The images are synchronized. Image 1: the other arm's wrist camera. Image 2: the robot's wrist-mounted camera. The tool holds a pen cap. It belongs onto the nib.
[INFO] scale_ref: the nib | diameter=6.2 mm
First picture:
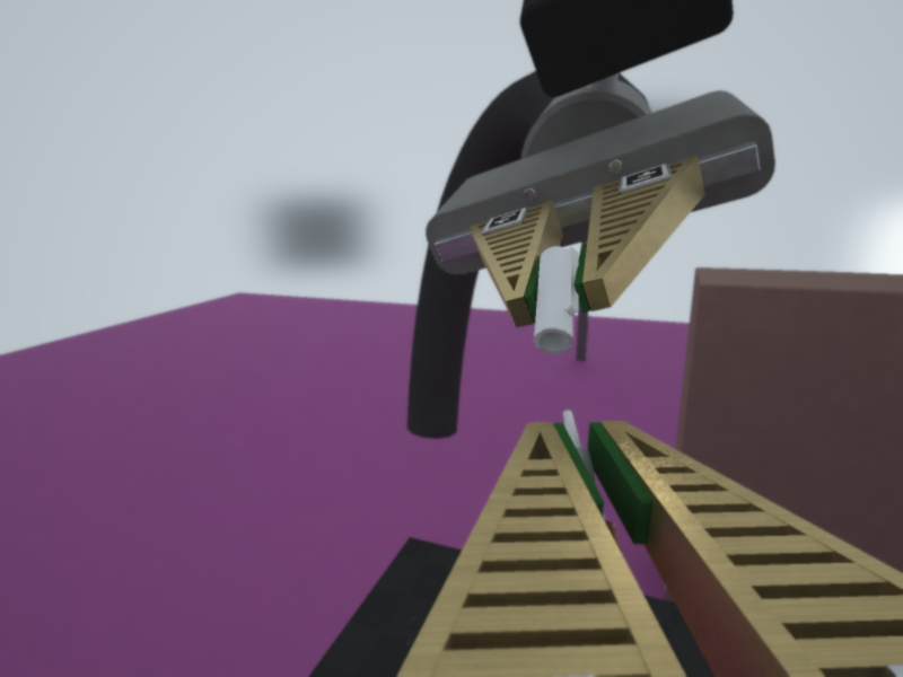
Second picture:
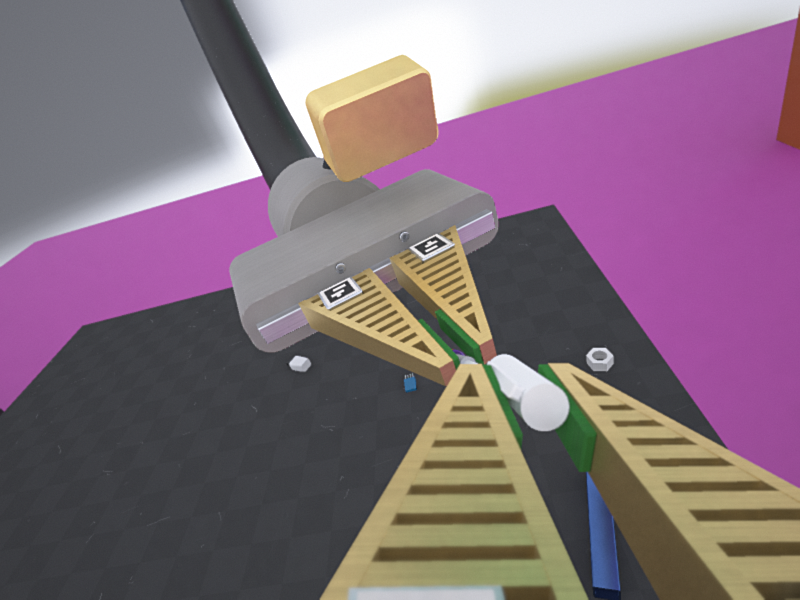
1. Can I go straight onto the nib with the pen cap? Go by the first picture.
Not yet. Swing the pen cap's tail end 10° to the left and 6° nearer to the camera, pivoting on its leading end. Then slide it straight on.
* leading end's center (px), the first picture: (553, 341)
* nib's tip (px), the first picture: (567, 412)
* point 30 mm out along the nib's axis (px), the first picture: (547, 315)
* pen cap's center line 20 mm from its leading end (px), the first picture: (555, 289)
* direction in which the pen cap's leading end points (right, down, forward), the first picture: [-0.16, 0.72, -0.68]
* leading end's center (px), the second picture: (503, 371)
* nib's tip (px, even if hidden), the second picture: (478, 366)
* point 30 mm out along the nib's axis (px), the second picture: (517, 374)
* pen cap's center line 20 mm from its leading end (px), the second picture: (525, 390)
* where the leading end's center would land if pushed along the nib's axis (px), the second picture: (478, 366)
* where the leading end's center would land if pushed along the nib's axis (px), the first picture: (567, 412)
